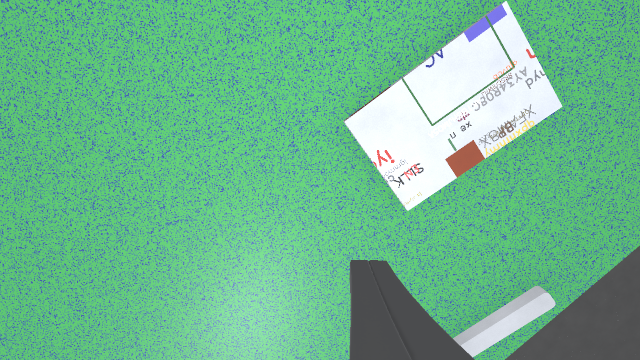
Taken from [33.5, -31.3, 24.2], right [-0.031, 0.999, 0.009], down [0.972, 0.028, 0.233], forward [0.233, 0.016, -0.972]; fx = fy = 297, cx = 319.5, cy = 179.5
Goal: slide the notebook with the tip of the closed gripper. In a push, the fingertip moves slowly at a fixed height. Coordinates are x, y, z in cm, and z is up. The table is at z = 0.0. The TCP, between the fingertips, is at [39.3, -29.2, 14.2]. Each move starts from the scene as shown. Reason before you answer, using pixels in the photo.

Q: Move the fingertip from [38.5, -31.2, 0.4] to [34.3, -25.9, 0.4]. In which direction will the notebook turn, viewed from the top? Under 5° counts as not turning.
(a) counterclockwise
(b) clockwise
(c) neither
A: Center of mass: [449, 114]
Path: [317, 171] to [385, 121]
Looking along the push, its line passes 2.5 cm left of the center of mass.
Pushing on the left turns it clockwise.
Answer: b

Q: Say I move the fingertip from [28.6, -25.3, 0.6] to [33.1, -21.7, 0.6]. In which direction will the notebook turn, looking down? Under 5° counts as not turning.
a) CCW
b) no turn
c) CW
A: Center of mass: [449, 114]
Path: [401, 42] to [441, 106]
Looking along the push, its line passes 0.2 cm right of the center of mass.
That leaves almost no lever to turn it.
Answer: b

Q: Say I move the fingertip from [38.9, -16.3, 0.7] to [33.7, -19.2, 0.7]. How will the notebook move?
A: Center of mass: [449, 114]
Path: [499, 181] to [473, 115]
Looking along the push, its line passes 1.5 cm right of the center of mass.
Pushing on the right turns it counterclockwise.
Answer: It slides, and turns counterclockwise by about 15° (seen from above).
